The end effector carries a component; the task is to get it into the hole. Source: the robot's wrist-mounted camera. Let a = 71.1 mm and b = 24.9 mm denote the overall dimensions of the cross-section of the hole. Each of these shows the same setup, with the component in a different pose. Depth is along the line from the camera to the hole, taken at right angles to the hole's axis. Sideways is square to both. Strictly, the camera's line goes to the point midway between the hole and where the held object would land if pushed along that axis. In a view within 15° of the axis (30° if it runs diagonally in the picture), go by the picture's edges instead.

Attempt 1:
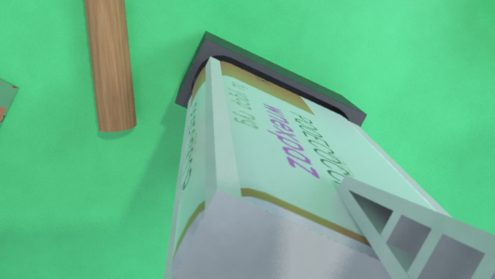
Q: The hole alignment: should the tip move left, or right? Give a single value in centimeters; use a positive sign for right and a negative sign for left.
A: 0.0
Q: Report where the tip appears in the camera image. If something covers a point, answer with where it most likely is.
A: [272, 113]

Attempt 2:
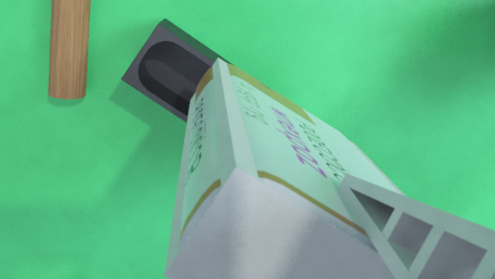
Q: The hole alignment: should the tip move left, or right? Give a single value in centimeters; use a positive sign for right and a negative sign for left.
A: -2.5
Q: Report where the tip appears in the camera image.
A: [272, 121]

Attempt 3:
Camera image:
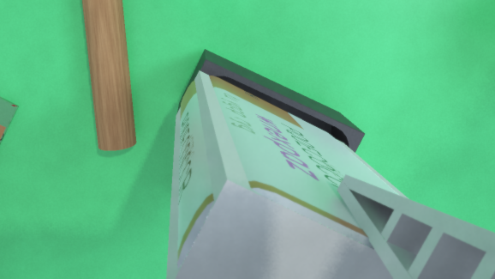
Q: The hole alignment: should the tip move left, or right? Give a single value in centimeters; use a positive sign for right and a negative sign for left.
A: 0.4
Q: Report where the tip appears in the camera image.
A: [259, 129]

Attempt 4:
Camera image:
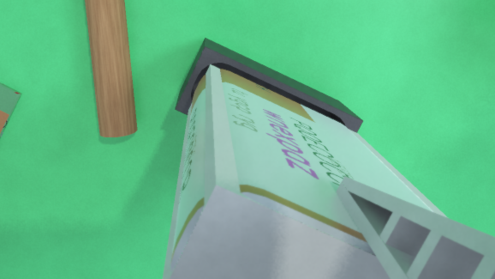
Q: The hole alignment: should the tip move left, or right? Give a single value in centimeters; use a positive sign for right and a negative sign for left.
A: 0.0
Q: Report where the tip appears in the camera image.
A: [272, 121]

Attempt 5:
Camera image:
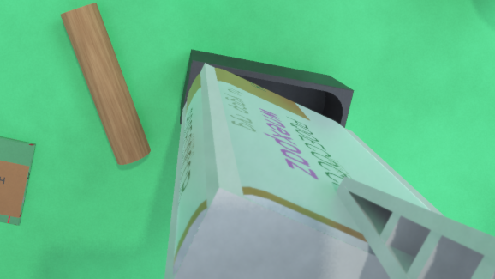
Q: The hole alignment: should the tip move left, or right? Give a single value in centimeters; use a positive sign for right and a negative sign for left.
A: 0.4
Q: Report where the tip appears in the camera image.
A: [267, 119]

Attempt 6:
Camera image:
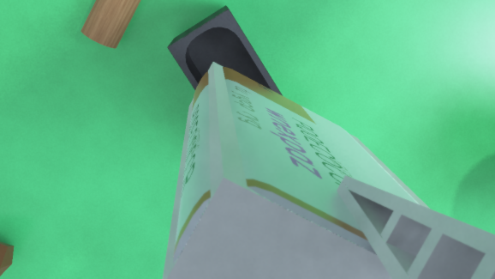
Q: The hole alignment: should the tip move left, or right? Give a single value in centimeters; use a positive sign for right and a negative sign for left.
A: -0.8
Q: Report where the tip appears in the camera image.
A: [272, 121]

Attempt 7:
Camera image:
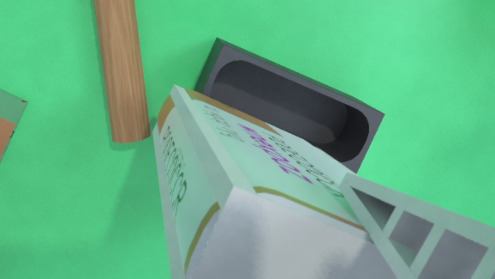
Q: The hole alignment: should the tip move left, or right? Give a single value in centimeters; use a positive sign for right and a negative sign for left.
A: 2.3
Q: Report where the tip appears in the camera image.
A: [237, 140]

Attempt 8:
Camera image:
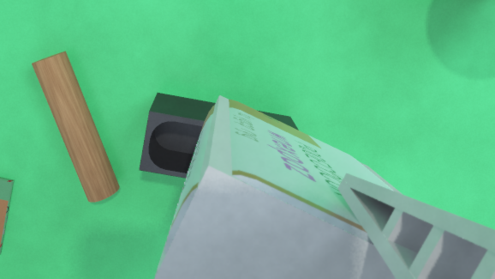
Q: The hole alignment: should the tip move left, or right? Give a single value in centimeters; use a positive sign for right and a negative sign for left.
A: -2.7
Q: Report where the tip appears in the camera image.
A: [281, 152]
